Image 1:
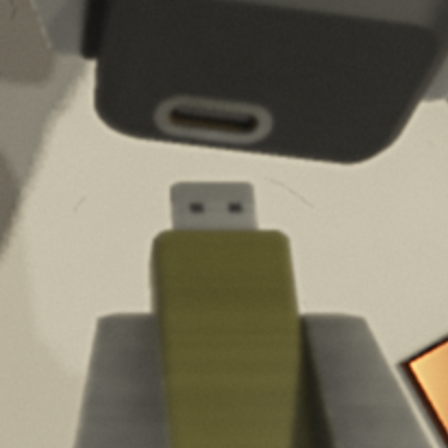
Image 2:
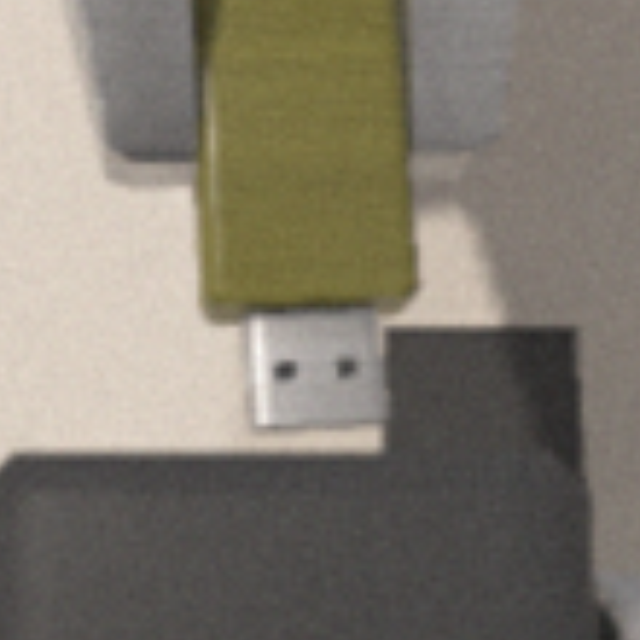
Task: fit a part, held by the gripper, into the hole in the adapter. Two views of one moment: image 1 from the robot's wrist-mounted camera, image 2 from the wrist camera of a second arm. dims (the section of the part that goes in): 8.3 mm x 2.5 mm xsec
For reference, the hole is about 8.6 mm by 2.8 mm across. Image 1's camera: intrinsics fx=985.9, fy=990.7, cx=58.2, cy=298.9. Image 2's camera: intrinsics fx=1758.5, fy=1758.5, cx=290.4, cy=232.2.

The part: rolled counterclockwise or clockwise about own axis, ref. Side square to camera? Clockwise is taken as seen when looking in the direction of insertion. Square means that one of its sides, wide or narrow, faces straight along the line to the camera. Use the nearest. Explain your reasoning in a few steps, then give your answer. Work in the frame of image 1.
Across its leading end, its midline runs from (169, 186) to (253, 186)
Square to the camera, that would run from (169, 191) to (253, 182)
So it's rolled about 11° clockwise
Answer: Clockwise
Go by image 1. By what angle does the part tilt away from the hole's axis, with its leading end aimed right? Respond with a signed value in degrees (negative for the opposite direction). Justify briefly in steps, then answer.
Leading end at (211, 186)
20 mm back along its center line: (228, 374)
If it were straight, that would be at (217, 365)
The difference has a component of 10.5 px right
At about 11.56 px/mm, that's 10.5 / 11.56 = 0.9 mm
Its tail end leans asin(0.9 / 20) = 3° that way, so its leading end points left
Answer: -3
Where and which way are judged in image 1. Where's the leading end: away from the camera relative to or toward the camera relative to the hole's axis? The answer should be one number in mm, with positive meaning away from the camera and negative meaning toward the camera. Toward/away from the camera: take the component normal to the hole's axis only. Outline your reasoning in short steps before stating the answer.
Image 1: leading end at (211, 186), hole at (213, 120)
Image 2: leading end at (317, 429), hole at (349, 457)
Let g be the gap along the axis, d the offset away from image 1's camera, and s the offset to the right in image 1
s ≈ -0.4 mm
In image 1 it looks 6.4 mm out along the axis: 0.72 g + 0.69 d = 6.4
In image 2 it looks 1.6 mm out along the axis: 1.0 g - 0.02 d + 0.01 s = 1.6
Solving: g = 1.8 mm, d = 7.4 mm
Answer: 7.4
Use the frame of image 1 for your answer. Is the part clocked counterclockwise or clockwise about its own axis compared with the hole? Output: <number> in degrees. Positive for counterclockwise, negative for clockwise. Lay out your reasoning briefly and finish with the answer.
Across its leading end, its midline runs from (169, 186) to (253, 186)
Matched to the hole, that would run from (170, 184) to (252, 189)
So it's rolled about 6° counterclockwise
Answer: 6
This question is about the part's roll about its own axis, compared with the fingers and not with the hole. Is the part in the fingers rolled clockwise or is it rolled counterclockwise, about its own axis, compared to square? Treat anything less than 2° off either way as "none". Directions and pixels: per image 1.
none
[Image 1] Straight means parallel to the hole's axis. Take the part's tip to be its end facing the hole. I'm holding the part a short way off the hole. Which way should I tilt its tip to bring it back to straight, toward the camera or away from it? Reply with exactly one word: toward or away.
away
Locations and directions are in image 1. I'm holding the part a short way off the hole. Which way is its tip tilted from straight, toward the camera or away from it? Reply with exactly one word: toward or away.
toward
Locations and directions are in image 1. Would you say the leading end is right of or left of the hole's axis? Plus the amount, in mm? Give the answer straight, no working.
Left, 0.4 mm
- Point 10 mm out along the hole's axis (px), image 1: (216, 204)
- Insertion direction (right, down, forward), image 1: [0.06, -0.83, 0.55]
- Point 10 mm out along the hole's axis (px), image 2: (348, 273)
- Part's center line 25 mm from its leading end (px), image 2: (288, 23)
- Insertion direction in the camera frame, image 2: [0.00, 0.99, -0.15]
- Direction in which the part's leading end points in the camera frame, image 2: [0.07, 0.97, -0.22]
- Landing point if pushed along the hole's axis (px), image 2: (317, 460)
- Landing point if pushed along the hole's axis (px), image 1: (211, 172)
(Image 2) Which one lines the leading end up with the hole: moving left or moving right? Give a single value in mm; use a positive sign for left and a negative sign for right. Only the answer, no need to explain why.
-1.8
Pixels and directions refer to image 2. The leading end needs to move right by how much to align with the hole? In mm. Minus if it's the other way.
1.8
